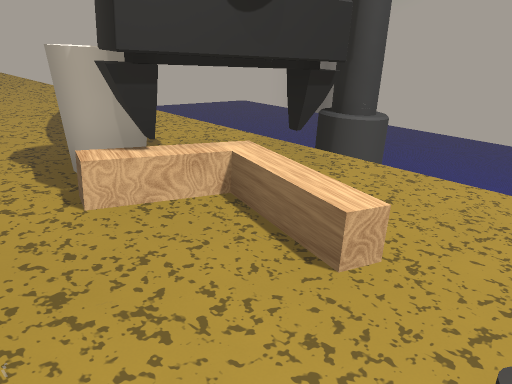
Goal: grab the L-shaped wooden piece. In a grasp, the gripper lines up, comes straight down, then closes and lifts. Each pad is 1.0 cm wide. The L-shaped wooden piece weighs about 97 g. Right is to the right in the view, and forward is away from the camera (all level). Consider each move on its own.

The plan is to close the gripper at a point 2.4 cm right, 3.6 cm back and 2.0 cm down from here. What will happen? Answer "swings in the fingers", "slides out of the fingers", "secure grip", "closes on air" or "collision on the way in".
secure grip

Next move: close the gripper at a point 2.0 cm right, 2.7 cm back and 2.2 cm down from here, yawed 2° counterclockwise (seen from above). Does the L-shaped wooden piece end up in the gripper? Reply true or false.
true

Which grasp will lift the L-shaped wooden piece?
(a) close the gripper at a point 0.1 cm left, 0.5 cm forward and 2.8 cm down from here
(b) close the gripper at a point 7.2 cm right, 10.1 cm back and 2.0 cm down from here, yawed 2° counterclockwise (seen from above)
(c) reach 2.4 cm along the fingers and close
(b)
